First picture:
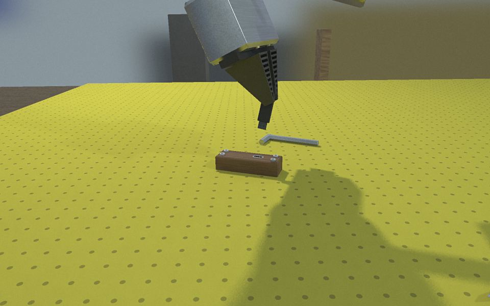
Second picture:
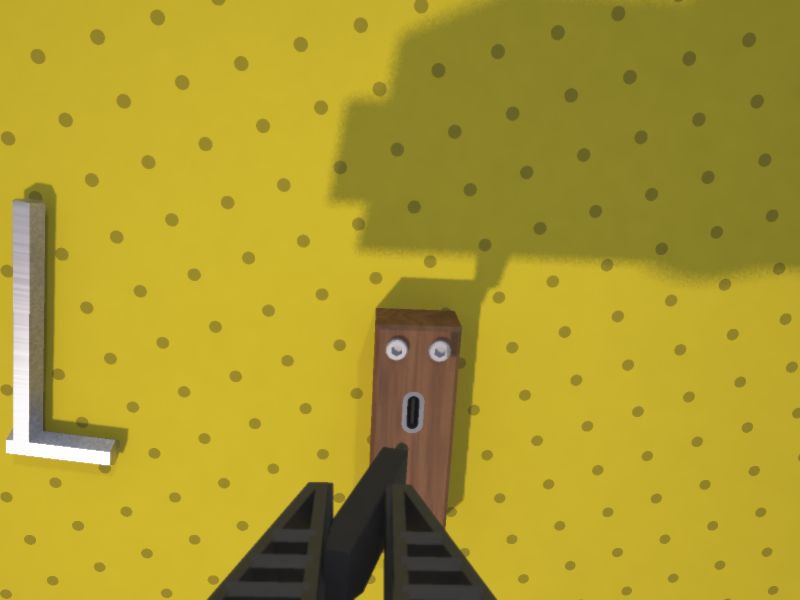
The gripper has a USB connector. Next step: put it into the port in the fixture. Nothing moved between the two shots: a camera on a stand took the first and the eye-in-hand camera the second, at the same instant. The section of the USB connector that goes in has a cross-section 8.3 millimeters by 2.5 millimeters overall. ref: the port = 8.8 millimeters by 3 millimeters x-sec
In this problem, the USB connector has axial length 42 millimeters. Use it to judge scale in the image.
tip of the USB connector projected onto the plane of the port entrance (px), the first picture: (261, 155)

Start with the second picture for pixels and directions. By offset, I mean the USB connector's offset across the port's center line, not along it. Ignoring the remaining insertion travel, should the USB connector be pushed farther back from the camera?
Yes.
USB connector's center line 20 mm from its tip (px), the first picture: (266, 108)
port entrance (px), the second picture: (412, 412)

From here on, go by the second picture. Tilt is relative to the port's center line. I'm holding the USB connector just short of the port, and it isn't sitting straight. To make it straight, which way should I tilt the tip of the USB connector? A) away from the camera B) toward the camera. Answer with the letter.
B

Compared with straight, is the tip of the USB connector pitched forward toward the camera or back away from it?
The tip is pitched back away from the camera.
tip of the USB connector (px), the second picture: (401, 462)
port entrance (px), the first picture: (258, 156)

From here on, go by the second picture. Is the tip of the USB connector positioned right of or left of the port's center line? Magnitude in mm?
left, 3.7 mm

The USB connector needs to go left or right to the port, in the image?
Right
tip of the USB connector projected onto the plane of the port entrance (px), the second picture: (396, 403)

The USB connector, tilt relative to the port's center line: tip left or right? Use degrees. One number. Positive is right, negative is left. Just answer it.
13
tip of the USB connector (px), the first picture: (261, 129)
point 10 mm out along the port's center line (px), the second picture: (415, 432)
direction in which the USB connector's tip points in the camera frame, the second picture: [0.21, -0.10, 0.97]
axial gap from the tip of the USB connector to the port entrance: 26.9 mm
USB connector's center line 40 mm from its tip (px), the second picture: (340, 569)

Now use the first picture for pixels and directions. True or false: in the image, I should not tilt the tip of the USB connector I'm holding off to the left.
True
